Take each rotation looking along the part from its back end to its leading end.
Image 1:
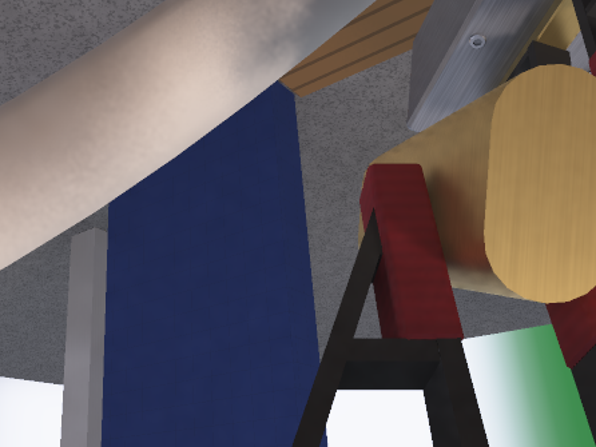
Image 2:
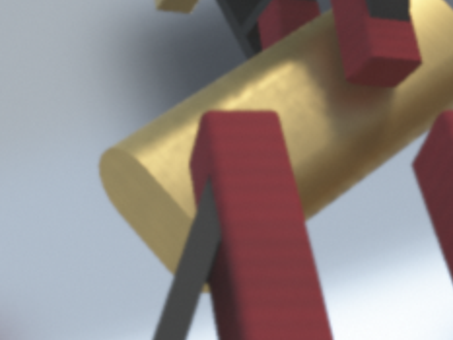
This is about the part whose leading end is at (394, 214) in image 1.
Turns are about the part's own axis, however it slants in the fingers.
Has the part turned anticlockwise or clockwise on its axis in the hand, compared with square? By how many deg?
4° clockwise
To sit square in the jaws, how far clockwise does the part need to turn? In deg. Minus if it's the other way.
-4
